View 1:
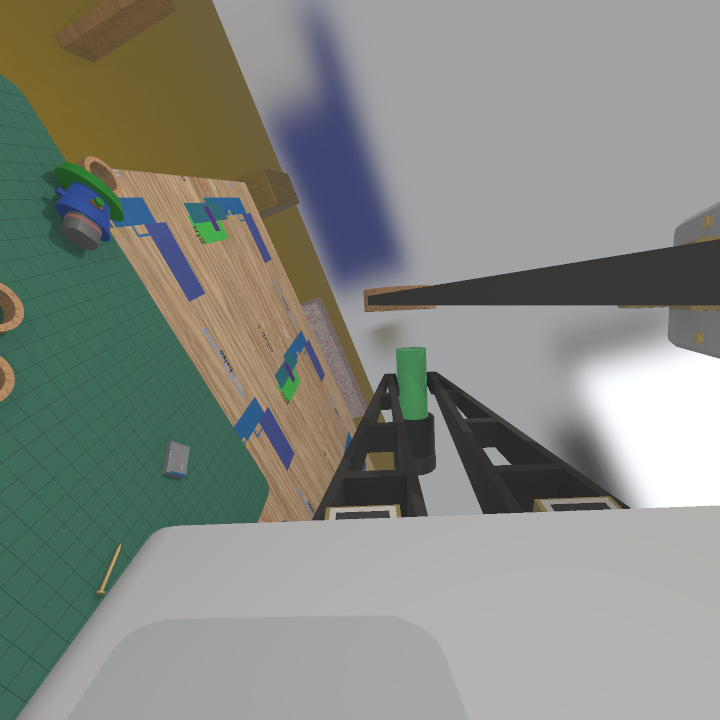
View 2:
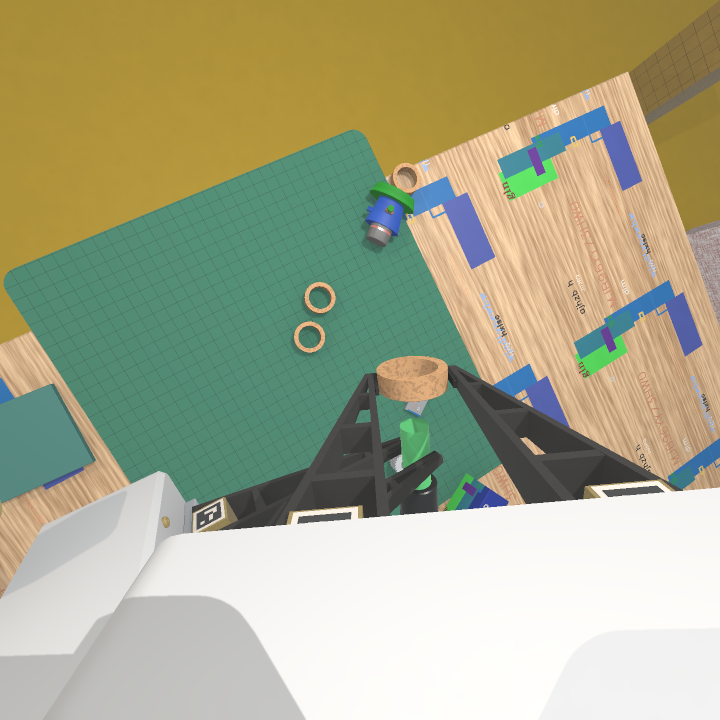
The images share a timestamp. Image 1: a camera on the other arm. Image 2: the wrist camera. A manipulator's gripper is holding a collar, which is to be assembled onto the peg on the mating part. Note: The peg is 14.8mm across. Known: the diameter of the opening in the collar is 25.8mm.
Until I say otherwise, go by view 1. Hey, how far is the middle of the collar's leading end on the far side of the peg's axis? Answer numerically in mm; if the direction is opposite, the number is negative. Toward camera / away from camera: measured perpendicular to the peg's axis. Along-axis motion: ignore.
2.6

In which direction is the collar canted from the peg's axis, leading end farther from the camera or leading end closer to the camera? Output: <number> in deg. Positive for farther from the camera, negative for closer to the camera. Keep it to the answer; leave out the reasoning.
0

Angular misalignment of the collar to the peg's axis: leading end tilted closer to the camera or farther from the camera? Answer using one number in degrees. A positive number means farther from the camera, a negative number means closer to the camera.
0
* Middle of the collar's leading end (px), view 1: (399, 310)
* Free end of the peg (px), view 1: (410, 348)
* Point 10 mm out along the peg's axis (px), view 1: (410, 328)
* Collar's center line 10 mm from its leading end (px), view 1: (399, 289)
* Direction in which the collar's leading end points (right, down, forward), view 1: [0.05, 0.99, 0.13]
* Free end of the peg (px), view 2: (414, 425)
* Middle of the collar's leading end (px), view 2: (412, 386)
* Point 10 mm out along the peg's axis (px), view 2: (413, 407)
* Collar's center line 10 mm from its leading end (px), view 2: (411, 368)
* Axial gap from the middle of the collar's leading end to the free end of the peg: 19.1 mm
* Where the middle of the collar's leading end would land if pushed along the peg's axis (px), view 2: (414, 420)
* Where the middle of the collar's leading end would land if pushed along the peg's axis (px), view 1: (401, 348)
